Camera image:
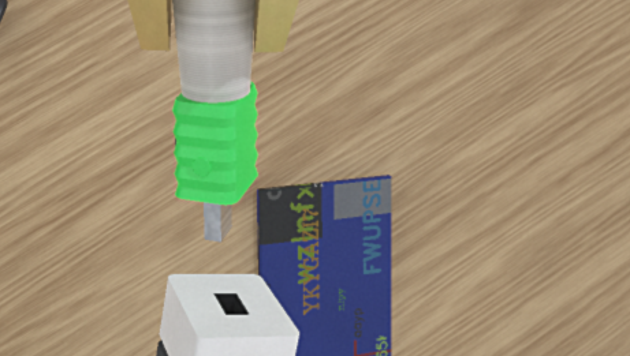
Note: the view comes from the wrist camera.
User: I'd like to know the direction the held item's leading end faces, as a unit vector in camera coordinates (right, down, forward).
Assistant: [0.02, 0.96, 0.27]
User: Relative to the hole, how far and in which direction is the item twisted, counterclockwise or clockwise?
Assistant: It's twisted 37° clockwise.
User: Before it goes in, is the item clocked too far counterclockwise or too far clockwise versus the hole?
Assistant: clockwise
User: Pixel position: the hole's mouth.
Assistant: [231, 303]
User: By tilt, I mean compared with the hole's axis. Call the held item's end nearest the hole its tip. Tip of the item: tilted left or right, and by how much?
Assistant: Right by 9°
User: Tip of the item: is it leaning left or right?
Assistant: Right.
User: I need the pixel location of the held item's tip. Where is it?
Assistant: [218, 233]
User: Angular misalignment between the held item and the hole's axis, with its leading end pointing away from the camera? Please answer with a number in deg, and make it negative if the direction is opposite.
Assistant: 4
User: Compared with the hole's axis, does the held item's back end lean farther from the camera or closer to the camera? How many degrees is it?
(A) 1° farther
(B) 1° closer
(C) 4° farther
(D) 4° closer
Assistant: D
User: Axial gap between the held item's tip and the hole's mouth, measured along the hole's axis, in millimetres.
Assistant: 5 mm
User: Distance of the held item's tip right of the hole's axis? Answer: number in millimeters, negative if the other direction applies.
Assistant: -3
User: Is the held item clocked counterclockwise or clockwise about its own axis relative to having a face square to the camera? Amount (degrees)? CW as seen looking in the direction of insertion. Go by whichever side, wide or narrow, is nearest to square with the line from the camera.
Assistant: clockwise, 20°
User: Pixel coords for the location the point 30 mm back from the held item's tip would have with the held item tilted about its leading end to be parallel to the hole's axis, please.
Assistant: [253, 25]
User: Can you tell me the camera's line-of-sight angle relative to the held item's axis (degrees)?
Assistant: 63°
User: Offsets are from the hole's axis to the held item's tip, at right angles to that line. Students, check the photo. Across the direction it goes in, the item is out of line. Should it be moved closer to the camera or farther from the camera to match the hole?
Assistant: Closer
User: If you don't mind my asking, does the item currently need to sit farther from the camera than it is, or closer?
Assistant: closer
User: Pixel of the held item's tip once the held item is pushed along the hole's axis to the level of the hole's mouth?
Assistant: [213, 264]
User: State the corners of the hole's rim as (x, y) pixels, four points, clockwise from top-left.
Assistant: [214, 293], [236, 293], [249, 314], [226, 314]
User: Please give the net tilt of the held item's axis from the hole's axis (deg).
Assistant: 10°
